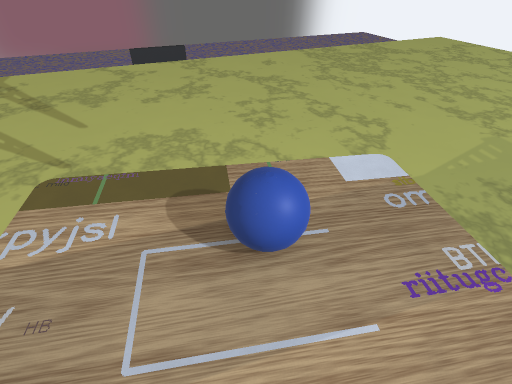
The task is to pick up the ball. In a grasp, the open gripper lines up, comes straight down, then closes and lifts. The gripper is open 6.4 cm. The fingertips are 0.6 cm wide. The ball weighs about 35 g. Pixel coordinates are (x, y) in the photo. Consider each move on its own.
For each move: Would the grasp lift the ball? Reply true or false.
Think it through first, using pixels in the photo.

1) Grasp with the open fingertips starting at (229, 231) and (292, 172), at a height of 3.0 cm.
Way in: clear.
The fingers overlap it by 1.8 cm from their tips.
Width at the pads: 4.5 cm
Once gripped, the pads press on it about 10° from head-on.
Weight: about 35 g
Center of mass: (267, 209), 0.3 cm horizontally from the middle of where it's gripped
The pads can hold that.
Answer: true

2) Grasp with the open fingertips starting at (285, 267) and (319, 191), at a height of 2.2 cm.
Way in: clear.
The fingers overlap it by 1.7 cm from their tips.
They meet a corner or a slope.
That's too steep for friction to hold.
Answer: false
